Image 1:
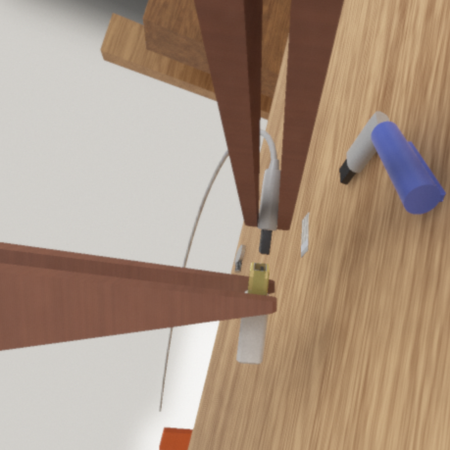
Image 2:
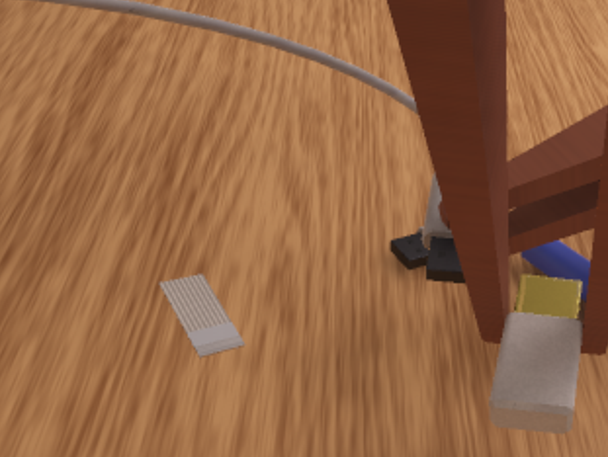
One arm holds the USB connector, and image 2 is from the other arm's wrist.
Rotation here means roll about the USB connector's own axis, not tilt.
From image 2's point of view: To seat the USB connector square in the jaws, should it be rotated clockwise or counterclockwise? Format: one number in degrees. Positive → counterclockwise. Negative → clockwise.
9
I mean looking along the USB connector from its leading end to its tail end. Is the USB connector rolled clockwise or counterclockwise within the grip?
Clockwise
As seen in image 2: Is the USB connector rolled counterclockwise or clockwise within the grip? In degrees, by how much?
Clockwise, 9°
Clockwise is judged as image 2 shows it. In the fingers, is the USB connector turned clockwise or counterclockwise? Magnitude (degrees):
Clockwise, 9°
